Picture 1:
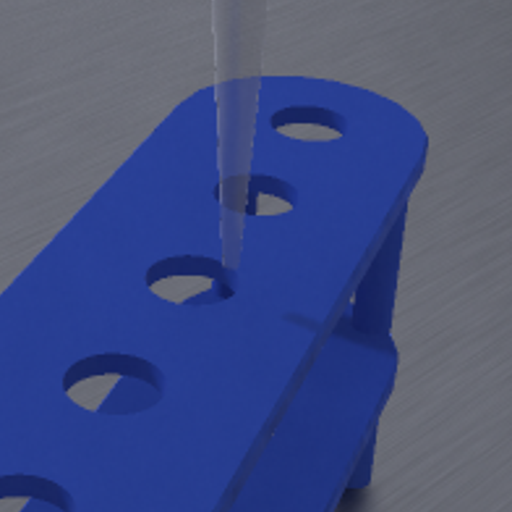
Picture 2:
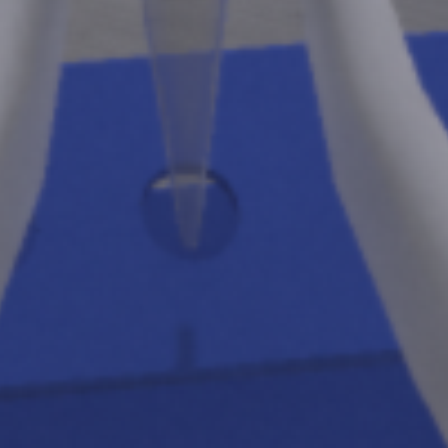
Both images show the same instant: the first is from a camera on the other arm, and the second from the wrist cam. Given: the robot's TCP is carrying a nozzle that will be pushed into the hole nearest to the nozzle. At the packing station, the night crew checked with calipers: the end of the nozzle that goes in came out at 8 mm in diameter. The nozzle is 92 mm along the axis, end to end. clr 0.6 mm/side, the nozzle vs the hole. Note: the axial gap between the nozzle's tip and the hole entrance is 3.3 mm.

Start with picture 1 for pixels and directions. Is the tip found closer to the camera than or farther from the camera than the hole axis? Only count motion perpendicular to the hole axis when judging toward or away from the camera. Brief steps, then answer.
Picture 1: tip at (230, 264), hole at (192, 279)
Picture 2: tip at (189, 240), hole at (190, 210)
Let g be the gap along the axis, d the offset away from picture 1's camera, and s the offset to the right in picture 1
s ≈ 3.5 mm
In picture 1 it looks 1.6 mm out along the axis: 0.85 g + 0.52 d - 0.01 s = 1.6
In picture 2 it looks 0.3 mm across the axis (right is positive): 0.81 d + 0.58 s = 0.3
Solving: g = 3.2 mm, d = -2.1 mm
=> closer

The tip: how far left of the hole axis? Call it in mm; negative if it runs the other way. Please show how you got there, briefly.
Tip at (230, 264), hole at (192, 279)
Gap along the axis ≈ 3.3 mm
Pushed straight in, it lands at (228, 294)
Its miss has a component of 37.1 px right
Scale that way ≈ 10.46 px/mm
Offset = 37.1 / 10.46 = 3.5 mm
=> -3.5

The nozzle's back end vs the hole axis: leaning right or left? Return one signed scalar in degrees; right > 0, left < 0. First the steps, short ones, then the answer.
Tip at (230, 264)
20 mm back along its center line: (237, 76)
If it were straight, that would be at (245, 70)
The difference has a component of 7.3 px left
At about 11.43 px/mm, that's 7.3 / 11.43 = 0.6 mm
Its back end leans asin(0.6 / 20) = 2° that way, so its tip points right
=> -2

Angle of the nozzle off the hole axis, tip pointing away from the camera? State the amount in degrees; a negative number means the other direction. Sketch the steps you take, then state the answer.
If it were straight, the nozzle would be seen about 59° from end-on
It's seen about 55° from end-on
Its back end leans 59 - 55 = 4° closer to the camera, so its tip points farther from the camera
=> 4
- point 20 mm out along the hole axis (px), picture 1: (204, 91)
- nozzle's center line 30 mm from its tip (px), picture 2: (185, 76)
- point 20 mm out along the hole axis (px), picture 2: (205, 107)
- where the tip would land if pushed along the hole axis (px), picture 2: (187, 256)

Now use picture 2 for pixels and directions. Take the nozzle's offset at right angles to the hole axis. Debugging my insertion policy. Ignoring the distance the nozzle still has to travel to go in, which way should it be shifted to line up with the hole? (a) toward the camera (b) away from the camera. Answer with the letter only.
b

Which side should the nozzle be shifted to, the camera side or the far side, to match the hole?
The far side, 4.1 mm.
